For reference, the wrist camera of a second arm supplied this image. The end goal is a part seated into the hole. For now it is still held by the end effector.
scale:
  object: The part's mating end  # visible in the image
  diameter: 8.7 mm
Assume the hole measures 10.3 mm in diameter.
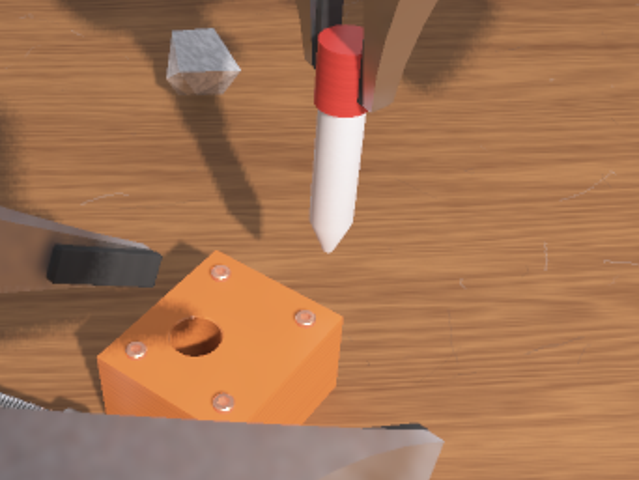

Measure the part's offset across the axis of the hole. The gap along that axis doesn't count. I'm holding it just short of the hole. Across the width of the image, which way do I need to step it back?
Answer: To the left.
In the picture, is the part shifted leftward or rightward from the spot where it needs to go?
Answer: It's shifted rightward.
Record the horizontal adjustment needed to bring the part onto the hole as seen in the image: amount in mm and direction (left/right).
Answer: 26.1 mm left
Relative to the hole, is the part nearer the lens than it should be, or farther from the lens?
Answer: Farther
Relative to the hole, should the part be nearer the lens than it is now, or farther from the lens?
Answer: Nearer
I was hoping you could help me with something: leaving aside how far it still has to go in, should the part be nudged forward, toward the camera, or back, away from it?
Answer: forward
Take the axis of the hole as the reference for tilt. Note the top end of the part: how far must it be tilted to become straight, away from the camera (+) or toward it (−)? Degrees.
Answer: -4°
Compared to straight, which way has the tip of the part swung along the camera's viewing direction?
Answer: Toward the camera
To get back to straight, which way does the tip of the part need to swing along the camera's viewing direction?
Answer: Away from the camera
